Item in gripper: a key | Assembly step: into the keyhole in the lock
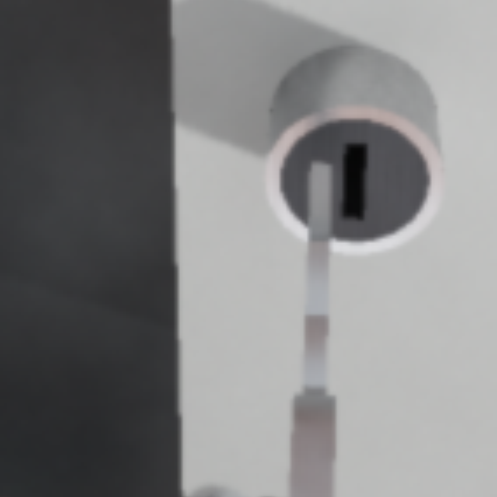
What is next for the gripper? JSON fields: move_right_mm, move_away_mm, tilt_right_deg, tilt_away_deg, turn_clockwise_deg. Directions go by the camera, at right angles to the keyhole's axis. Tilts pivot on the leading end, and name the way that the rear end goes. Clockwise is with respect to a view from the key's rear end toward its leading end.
{"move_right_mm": 3.2, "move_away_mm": 3.3, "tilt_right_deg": 0, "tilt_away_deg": -7, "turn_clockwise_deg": 0}
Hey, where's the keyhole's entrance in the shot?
(354, 181)
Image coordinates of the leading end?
(320, 173)
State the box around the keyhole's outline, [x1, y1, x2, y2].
[341, 143, 367, 219]
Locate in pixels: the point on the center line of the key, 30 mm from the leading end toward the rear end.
(312, 453)
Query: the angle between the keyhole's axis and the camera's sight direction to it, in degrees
36°
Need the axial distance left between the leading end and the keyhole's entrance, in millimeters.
3.4 mm
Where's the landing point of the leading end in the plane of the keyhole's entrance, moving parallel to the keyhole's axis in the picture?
(321, 152)
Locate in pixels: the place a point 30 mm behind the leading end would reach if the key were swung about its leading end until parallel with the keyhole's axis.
(315, 418)
